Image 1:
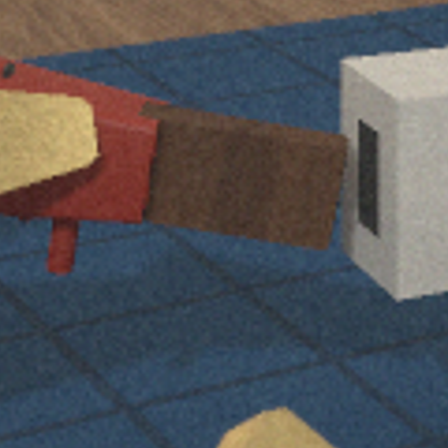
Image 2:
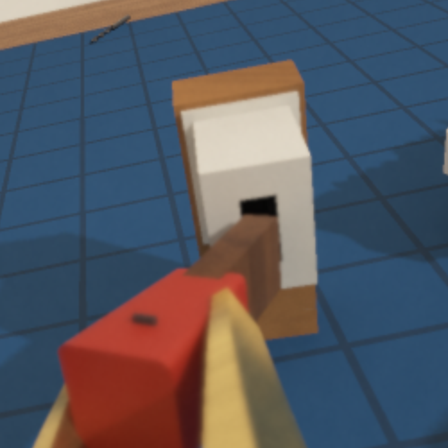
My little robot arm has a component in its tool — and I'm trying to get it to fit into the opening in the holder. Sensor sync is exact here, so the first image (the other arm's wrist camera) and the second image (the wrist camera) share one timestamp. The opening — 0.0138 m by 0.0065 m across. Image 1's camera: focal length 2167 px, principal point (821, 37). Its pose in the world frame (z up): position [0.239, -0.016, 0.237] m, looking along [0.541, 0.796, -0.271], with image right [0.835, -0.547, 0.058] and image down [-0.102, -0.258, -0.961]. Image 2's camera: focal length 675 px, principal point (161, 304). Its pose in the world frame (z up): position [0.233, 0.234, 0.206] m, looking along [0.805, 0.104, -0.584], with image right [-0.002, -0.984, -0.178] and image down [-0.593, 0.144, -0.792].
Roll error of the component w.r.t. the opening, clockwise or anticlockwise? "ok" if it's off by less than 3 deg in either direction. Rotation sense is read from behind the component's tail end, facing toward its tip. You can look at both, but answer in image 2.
ok
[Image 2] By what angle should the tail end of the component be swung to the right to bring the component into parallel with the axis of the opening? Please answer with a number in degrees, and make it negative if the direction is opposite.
25
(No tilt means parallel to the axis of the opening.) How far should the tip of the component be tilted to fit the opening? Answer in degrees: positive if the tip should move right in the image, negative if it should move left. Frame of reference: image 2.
-25°
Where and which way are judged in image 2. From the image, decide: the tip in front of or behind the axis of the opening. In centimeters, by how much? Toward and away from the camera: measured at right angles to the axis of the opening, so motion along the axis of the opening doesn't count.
0.15 cm behind
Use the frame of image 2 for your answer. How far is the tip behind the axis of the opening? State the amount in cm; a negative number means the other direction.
0.15
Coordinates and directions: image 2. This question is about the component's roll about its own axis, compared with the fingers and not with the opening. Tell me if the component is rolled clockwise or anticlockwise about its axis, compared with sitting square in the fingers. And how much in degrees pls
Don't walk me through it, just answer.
29 deg clockwise
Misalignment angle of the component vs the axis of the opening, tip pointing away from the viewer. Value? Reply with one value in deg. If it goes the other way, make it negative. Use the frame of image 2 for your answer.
13
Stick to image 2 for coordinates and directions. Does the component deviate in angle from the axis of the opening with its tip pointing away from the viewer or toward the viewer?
away
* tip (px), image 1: (339, 193)
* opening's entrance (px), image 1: (368, 178)
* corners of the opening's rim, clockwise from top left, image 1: (358, 118), (378, 133), (378, 238), (358, 221)
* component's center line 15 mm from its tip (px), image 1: (216, 173)
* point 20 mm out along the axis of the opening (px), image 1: (210, 200)
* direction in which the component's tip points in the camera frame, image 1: [0.97, 0.18, 0.17]
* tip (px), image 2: (264, 250)
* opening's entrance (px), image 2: (261, 231)
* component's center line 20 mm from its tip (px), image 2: (218, 302)
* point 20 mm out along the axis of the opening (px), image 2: (277, 297)
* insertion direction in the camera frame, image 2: [0.00, -0.59, 0.81]
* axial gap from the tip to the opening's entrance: 0.38 cm
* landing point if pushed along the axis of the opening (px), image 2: (261, 239)
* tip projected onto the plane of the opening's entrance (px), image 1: (368, 189)
